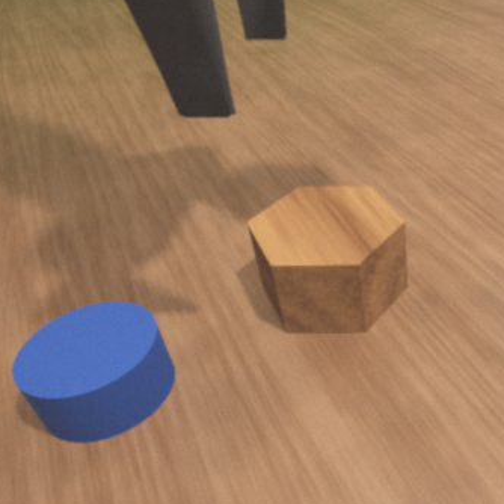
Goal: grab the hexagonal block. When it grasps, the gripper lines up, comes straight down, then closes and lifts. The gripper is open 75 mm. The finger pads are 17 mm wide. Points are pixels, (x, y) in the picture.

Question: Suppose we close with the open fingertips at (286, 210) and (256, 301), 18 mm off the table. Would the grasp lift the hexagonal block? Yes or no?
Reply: No
